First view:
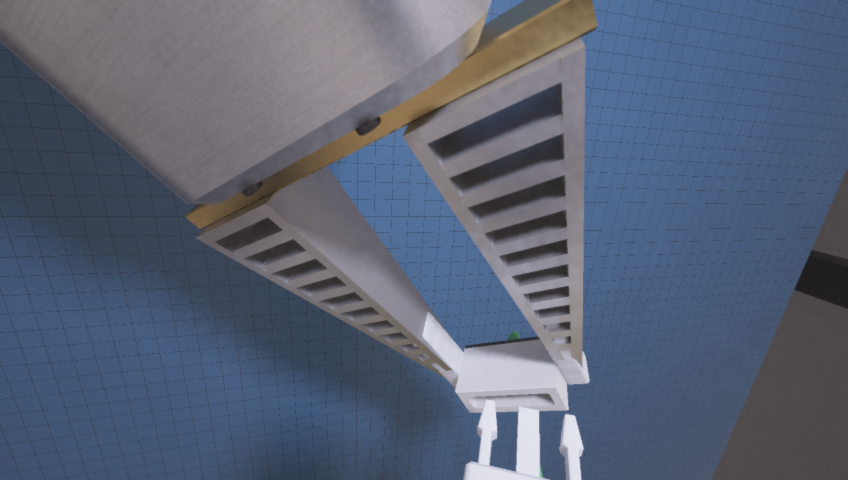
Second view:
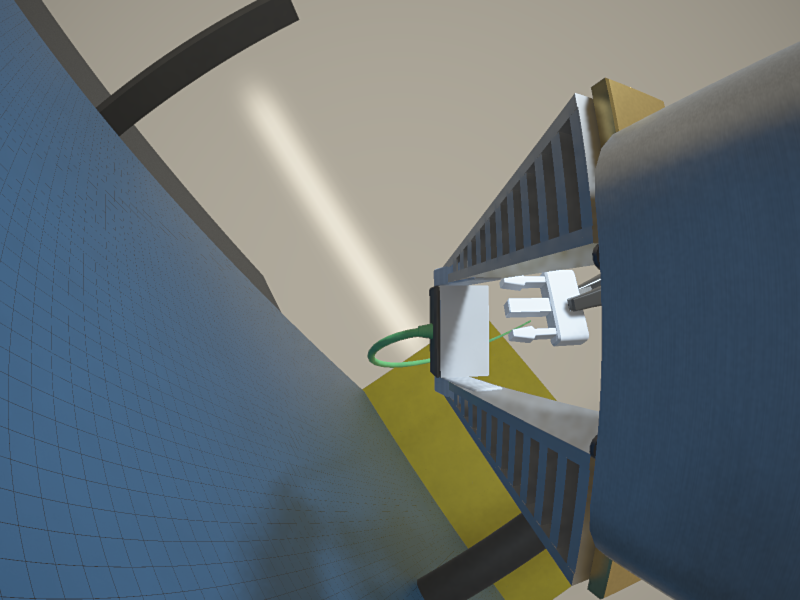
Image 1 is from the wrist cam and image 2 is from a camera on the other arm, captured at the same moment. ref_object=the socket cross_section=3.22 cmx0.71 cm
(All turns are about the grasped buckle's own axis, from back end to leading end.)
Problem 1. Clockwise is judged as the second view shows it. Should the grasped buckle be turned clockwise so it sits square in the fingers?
yes
